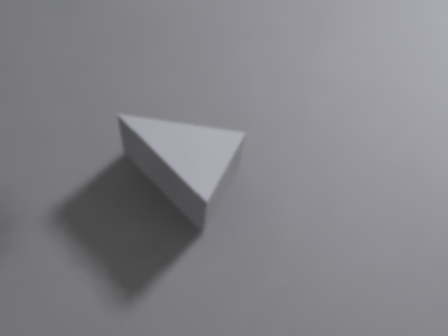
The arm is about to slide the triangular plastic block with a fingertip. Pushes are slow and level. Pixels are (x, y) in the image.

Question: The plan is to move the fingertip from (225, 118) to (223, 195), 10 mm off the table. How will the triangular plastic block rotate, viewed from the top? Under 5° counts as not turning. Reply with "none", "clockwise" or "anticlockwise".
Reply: clockwise
